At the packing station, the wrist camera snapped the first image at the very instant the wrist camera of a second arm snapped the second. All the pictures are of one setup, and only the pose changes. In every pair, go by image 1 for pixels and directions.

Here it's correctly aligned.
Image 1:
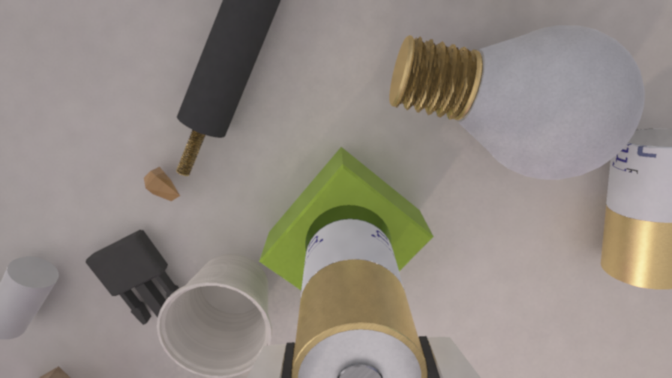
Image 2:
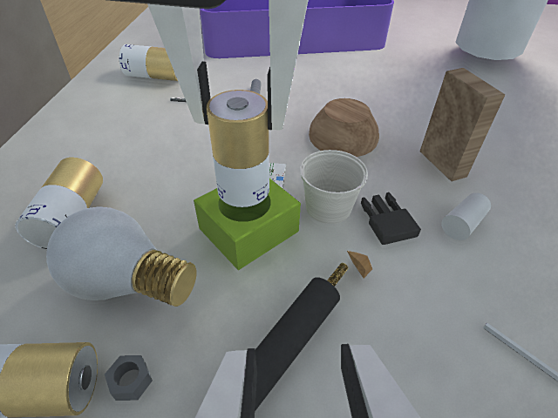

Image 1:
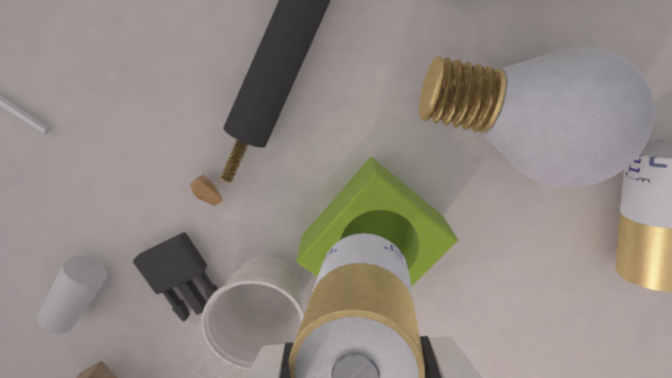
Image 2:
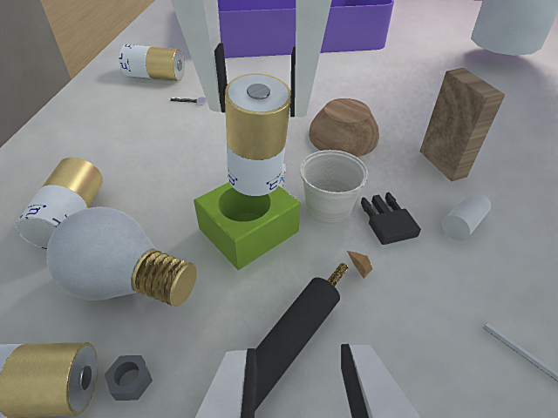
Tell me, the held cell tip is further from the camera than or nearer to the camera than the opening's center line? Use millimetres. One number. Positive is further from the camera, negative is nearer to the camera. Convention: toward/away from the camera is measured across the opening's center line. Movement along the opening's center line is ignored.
-1.4
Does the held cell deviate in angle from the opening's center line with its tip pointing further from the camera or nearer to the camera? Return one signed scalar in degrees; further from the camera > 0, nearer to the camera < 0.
7.0
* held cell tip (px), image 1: [364, 274]
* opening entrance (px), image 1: [379, 247]

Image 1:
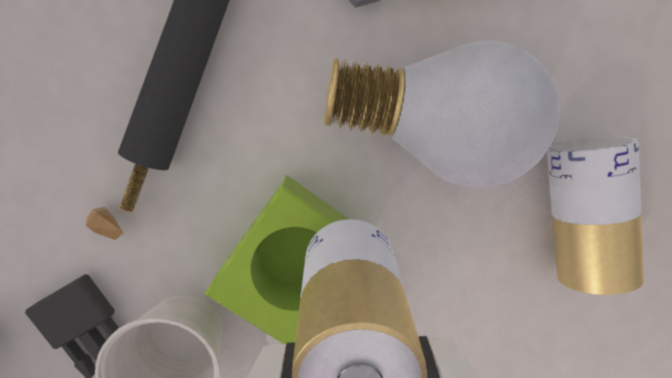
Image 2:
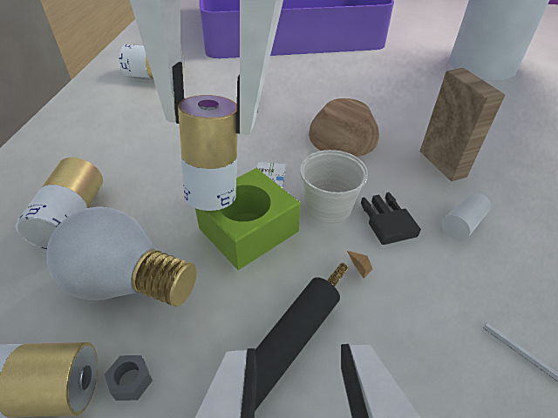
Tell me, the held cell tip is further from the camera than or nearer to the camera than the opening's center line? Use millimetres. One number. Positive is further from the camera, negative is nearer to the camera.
-5.3
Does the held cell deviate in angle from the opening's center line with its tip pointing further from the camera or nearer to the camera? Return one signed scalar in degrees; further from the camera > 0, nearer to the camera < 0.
-8.7
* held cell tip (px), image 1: [349, 259]
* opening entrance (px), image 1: [295, 269]

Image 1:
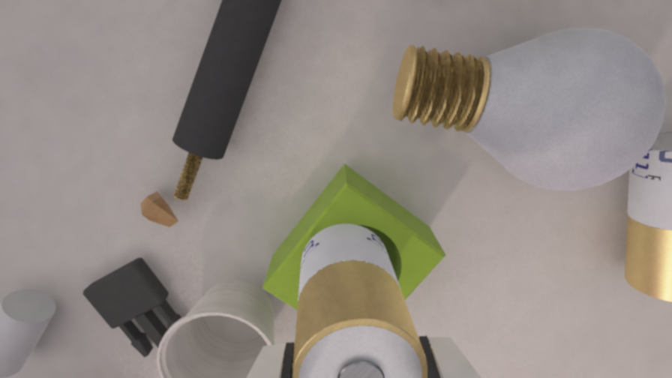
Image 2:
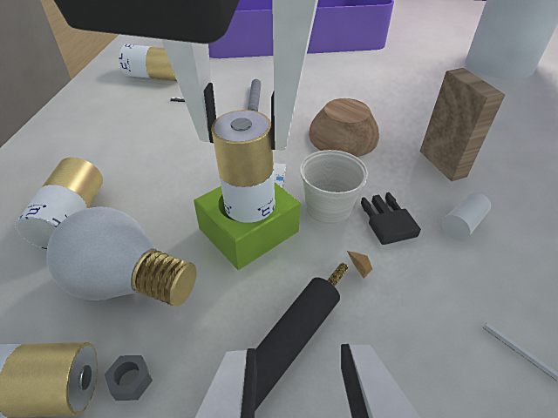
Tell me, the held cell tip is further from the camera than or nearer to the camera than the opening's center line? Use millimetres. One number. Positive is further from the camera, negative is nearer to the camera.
-2.1
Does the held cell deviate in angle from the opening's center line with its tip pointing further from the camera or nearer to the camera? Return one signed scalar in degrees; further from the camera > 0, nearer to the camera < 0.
0.2
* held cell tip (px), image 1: [344, 264]
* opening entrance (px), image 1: [355, 267]

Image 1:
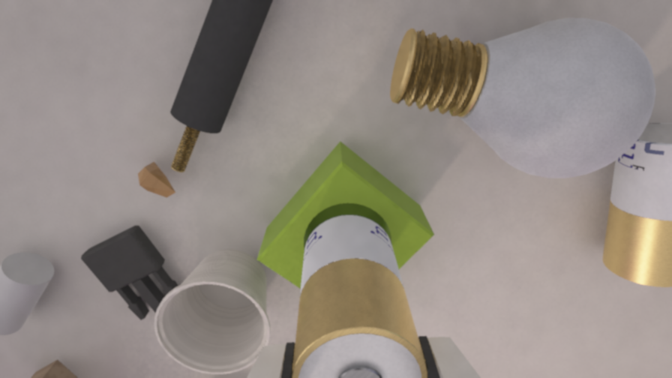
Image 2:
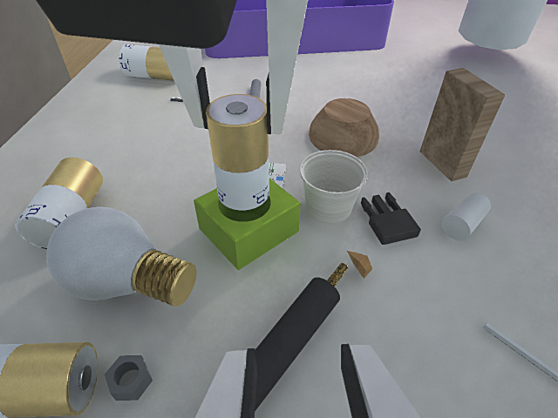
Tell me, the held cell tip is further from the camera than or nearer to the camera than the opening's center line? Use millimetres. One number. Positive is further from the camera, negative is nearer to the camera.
-0.5
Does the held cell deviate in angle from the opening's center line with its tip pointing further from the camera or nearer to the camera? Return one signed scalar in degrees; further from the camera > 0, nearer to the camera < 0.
0.1
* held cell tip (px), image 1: [348, 254]
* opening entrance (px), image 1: [347, 243]

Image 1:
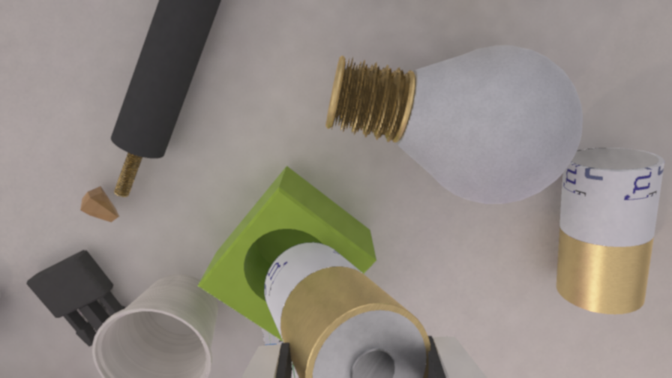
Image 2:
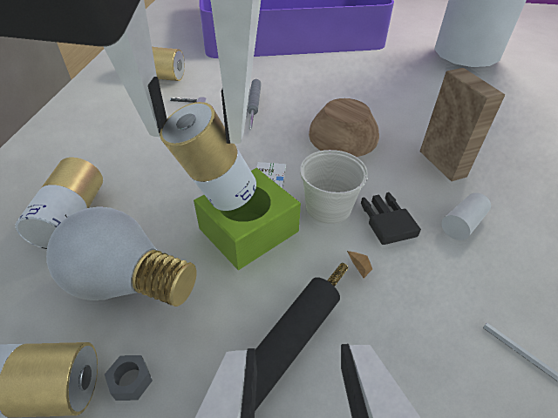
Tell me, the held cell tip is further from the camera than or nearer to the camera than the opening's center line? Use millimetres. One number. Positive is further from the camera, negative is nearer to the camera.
1.5
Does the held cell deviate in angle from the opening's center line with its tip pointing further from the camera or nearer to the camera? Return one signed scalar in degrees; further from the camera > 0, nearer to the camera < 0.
14.2
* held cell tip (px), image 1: [308, 285]
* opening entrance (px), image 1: [288, 269]
